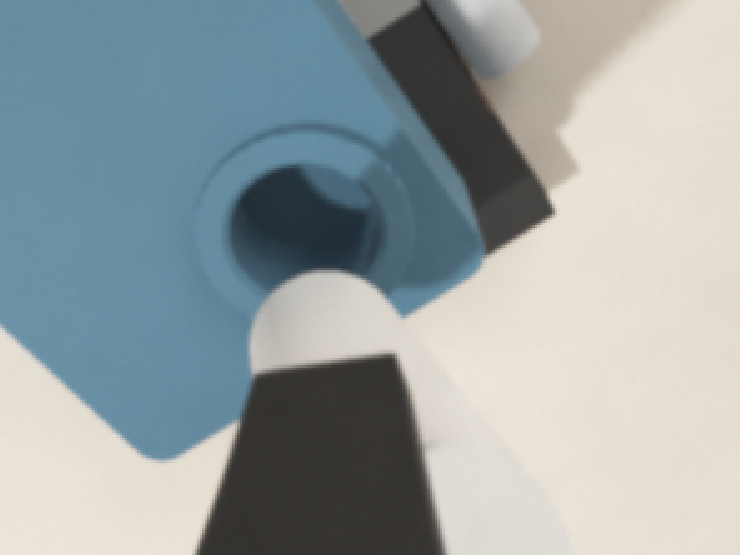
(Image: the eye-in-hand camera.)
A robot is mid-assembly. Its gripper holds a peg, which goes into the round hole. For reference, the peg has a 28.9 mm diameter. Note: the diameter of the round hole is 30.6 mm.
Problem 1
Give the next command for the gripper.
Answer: Swing the peg's tail end 4° to the left and 20° away from the viewer, pivoting on its tip. Move the peg 4 mm to the left and 11 mm toward the viewer. Then guide it straight in.
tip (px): (326, 346)
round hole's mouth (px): (305, 238)
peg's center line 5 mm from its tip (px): (329, 352)
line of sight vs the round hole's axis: 27°
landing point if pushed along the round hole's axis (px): (324, 287)
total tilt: 20°
